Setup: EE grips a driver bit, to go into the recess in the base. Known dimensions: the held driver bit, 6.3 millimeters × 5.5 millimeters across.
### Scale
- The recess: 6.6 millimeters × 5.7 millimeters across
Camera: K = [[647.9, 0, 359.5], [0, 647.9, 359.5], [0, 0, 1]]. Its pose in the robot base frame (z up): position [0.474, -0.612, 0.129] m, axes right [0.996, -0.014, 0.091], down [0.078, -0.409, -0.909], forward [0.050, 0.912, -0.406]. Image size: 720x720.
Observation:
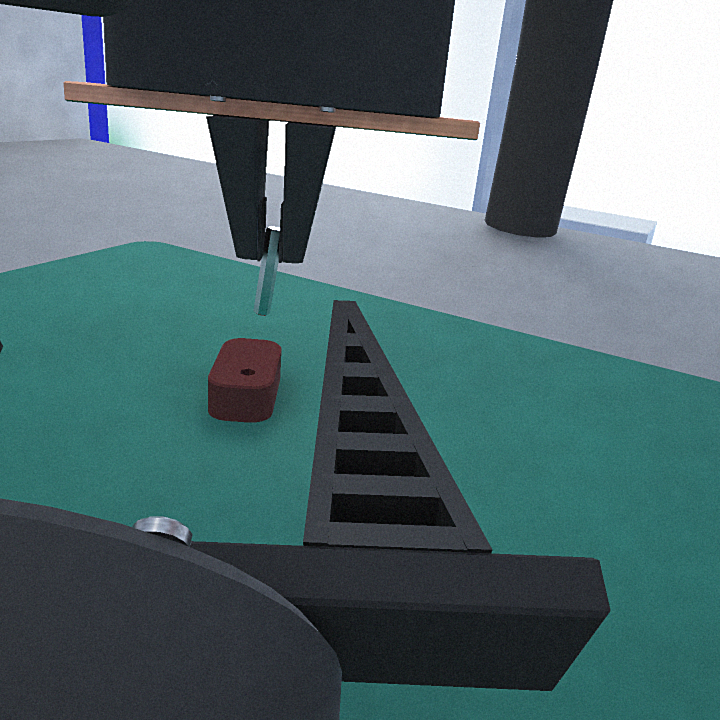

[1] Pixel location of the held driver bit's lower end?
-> (261, 313)
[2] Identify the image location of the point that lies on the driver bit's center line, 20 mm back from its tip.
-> (269, 263)
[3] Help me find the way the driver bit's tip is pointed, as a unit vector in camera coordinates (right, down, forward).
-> [-0.21, 0.90, 0.39]
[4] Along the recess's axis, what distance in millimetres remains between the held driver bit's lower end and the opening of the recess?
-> 25.6 mm
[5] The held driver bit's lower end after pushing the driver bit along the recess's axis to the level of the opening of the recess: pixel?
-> (259, 373)
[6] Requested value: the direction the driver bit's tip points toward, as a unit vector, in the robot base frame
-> [-0.12, -0.01, -0.99]
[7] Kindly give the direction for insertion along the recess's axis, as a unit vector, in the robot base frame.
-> [0.00, 0.00, -1.00]
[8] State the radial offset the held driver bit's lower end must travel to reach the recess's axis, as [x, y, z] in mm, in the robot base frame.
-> [-4.7, 0.7, 0.0]
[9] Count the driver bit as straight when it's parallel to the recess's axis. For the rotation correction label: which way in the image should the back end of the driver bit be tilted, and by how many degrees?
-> Left, 7°
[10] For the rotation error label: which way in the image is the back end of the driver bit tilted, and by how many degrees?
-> Right, 7°
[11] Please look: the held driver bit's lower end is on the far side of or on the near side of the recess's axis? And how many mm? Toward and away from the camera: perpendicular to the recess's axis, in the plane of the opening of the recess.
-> 1.2 mm to the near side
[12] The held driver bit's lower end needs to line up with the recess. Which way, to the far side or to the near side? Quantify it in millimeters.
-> 1.2 mm to the far side
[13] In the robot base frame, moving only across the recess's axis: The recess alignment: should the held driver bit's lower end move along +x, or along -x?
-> -x
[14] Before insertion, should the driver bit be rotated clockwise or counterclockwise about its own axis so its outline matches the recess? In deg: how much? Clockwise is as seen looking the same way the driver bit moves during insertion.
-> Unclear from this view: probably between 14° counterclockwise and 42° counterclockwise. I'd look again from closer, or from another side.
